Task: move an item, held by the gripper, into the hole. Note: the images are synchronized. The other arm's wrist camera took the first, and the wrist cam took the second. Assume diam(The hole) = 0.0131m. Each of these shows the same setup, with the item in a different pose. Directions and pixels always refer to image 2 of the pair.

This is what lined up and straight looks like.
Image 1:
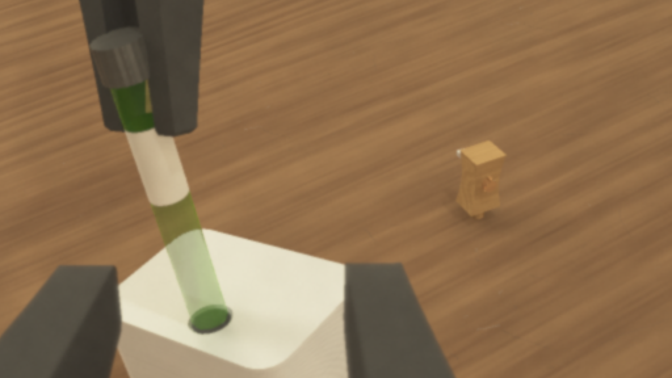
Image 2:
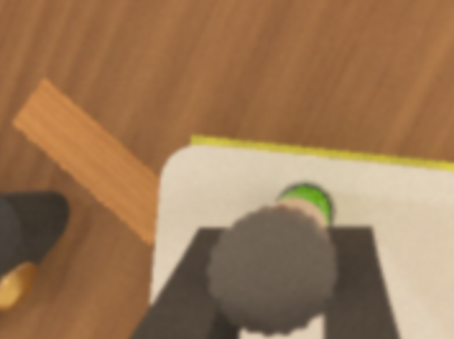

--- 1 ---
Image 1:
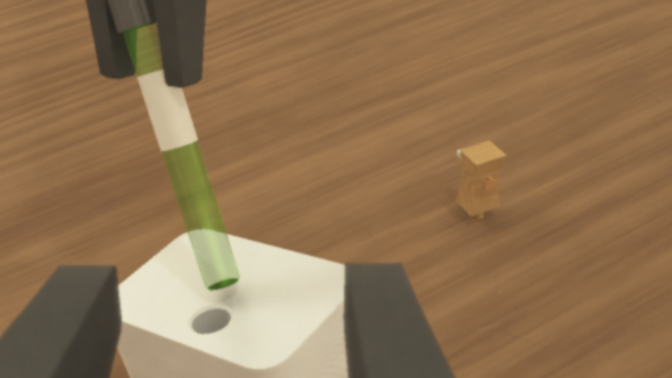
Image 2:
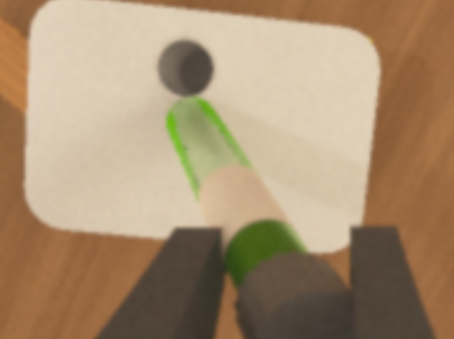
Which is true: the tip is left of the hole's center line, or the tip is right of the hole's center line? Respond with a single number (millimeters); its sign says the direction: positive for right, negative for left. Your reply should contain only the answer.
2
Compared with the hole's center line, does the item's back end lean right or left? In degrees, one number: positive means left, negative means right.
-14.2
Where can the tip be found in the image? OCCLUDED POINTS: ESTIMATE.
(191, 121)
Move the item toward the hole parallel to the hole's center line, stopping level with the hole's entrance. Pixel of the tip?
(193, 120)

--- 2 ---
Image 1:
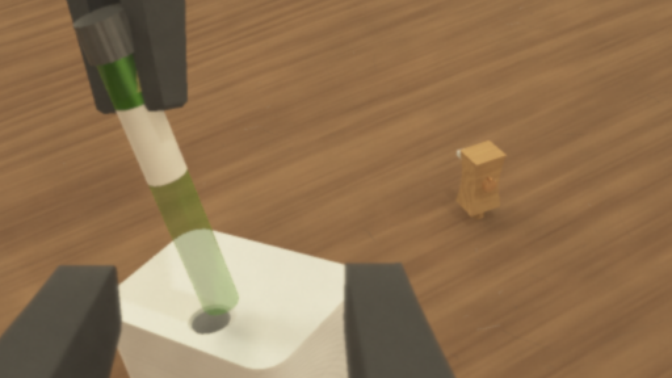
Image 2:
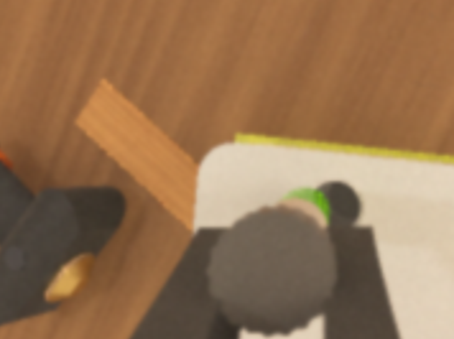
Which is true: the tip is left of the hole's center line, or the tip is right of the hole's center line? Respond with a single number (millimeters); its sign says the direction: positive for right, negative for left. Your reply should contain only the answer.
-6
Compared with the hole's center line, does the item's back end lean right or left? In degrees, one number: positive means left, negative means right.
-6.1
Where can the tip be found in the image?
(304, 211)
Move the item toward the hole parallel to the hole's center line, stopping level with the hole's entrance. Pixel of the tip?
(308, 209)

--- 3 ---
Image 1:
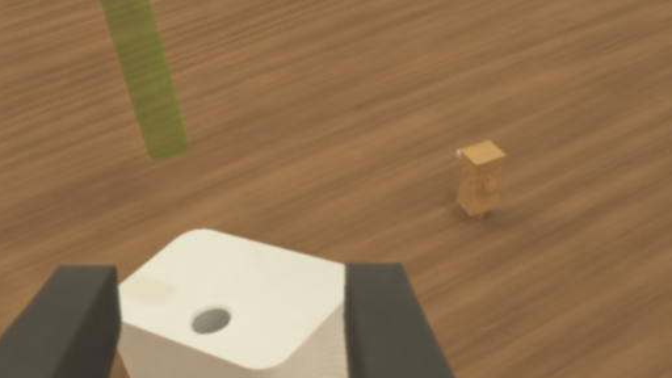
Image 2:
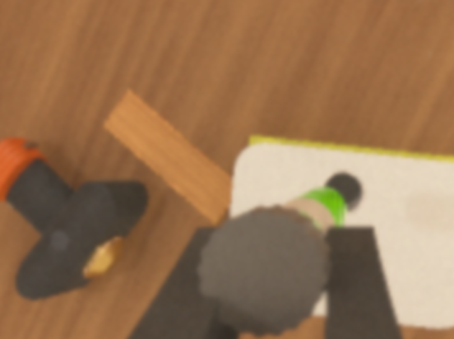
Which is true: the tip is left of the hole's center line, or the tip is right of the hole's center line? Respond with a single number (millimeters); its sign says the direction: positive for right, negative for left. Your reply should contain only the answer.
-4
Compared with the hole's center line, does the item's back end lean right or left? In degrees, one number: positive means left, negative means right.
1.9
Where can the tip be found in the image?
(321, 211)
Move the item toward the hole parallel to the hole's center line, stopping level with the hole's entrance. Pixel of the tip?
(329, 196)
